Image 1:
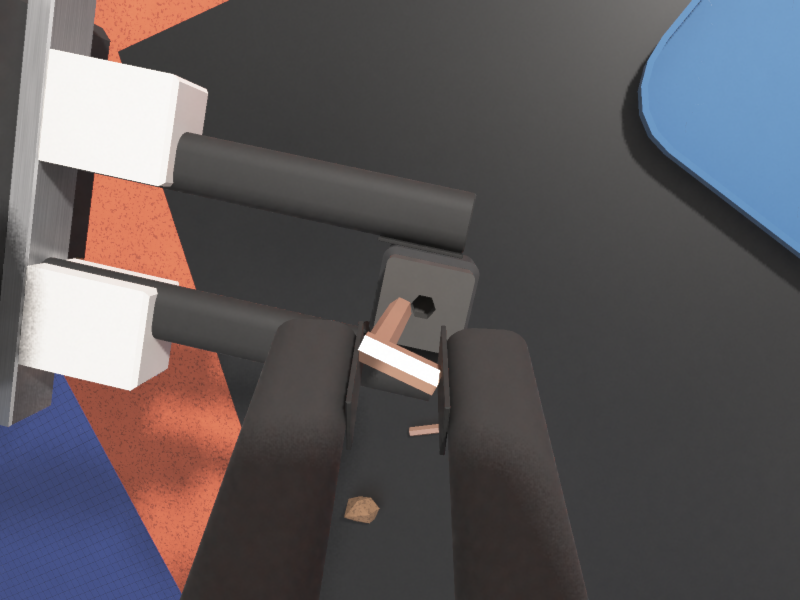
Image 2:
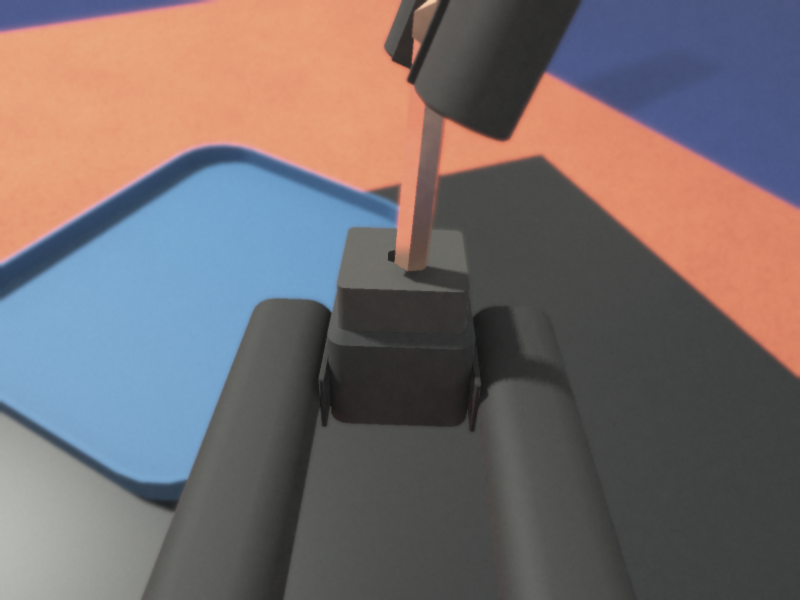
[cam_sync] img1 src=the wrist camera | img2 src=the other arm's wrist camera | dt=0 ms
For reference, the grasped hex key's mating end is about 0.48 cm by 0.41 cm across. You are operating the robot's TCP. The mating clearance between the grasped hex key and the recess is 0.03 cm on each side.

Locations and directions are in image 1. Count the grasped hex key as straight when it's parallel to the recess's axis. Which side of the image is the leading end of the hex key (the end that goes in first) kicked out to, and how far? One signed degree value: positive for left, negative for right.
-4°

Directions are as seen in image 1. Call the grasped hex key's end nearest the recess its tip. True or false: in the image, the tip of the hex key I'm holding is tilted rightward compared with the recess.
True

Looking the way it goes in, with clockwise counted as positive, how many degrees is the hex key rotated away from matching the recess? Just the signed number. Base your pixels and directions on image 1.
+12

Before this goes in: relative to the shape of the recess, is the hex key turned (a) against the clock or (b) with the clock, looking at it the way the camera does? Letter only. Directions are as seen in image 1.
b

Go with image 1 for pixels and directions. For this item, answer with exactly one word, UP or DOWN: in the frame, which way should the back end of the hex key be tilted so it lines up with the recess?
UP

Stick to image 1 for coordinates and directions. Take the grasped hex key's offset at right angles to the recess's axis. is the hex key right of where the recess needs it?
no

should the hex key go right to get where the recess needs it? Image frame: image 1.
yes

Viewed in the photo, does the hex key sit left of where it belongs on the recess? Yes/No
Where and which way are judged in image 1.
Yes
